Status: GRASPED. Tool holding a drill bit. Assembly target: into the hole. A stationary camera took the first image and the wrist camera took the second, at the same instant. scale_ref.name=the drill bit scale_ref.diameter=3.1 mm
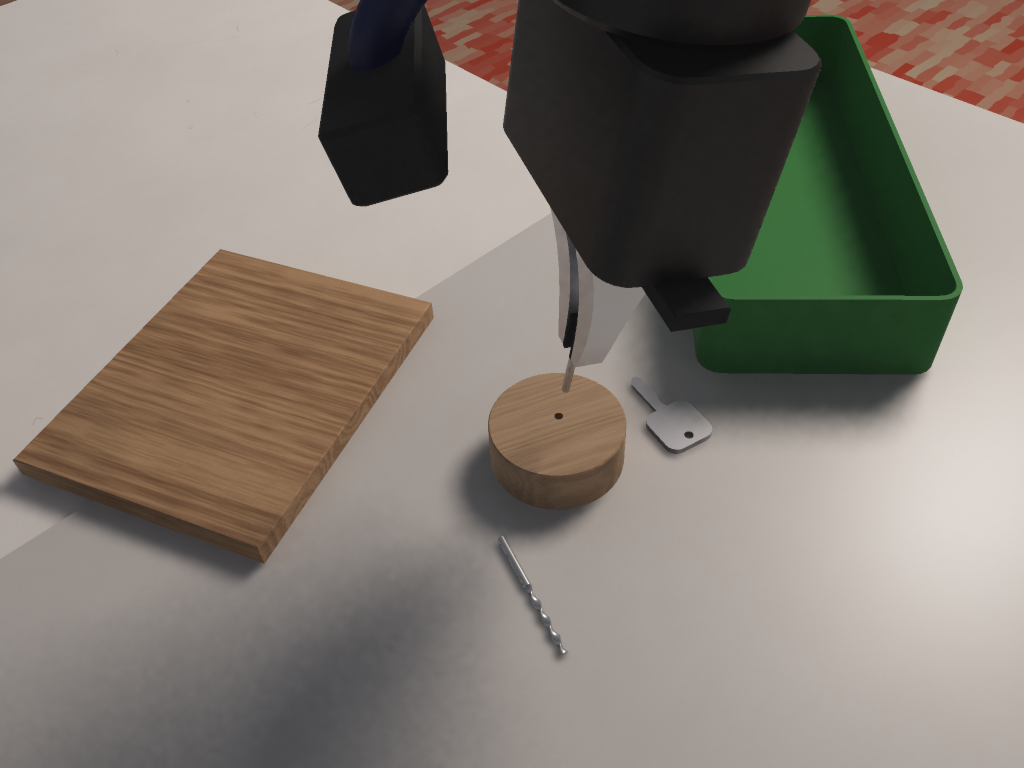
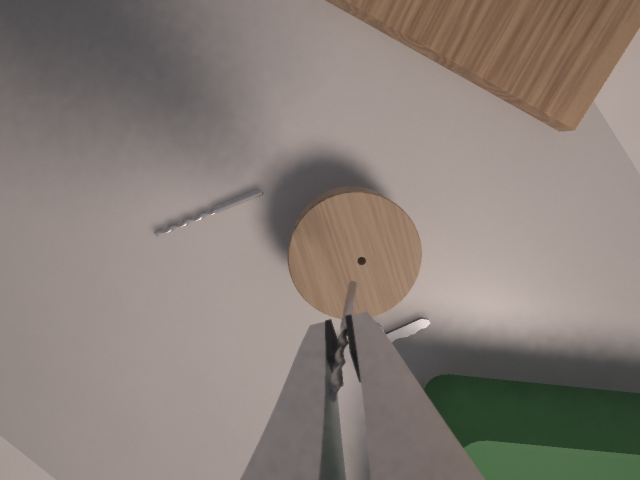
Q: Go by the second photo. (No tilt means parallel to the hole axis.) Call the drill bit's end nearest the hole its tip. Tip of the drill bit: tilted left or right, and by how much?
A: Right by 11°
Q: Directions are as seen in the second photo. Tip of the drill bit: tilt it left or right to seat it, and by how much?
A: Left by 11°
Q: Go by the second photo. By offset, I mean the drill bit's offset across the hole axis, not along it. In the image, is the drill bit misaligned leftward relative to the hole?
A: Yes
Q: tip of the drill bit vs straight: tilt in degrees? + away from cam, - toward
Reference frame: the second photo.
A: -3°
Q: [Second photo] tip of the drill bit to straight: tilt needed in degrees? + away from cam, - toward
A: +3°
